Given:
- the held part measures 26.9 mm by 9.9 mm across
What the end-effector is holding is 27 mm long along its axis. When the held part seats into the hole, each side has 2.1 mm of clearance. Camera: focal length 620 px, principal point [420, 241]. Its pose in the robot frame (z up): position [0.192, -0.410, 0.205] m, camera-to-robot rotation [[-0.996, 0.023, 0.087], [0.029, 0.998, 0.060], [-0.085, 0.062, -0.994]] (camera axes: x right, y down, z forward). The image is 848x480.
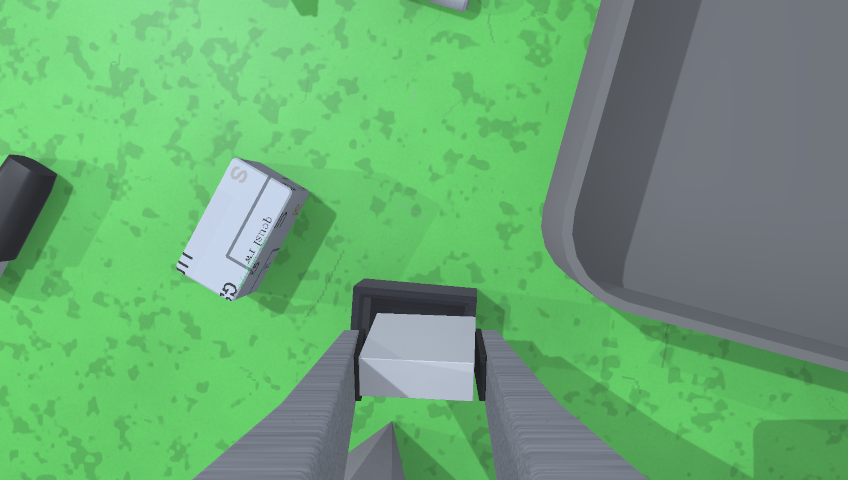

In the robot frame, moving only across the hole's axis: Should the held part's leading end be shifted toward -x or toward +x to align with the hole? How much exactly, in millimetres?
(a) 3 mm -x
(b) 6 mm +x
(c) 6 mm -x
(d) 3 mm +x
b

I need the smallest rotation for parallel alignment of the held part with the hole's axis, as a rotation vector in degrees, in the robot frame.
[13, -1, 0]

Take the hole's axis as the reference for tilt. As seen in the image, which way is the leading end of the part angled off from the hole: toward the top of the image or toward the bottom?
top

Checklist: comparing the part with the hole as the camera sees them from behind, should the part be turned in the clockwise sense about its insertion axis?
Yes

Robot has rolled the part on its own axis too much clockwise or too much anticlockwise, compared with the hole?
anticlockwise

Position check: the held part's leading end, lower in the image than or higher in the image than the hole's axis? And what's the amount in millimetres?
2 mm higher

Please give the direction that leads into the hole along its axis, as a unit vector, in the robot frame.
[0.00, 0.00, -1.00]

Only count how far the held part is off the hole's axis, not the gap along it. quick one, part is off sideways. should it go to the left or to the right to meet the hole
to the left
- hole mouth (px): [412, 325]
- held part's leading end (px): [426, 331]
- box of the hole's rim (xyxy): [360, 297, 465, 353]

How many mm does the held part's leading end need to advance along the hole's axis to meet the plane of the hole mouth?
Hard to tell when looking along the axis: roughly 9 to 29 mm. A side view would help.
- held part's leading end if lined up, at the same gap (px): [405, 338]
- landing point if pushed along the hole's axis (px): [430, 319]
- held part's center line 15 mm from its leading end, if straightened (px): [421, 343]
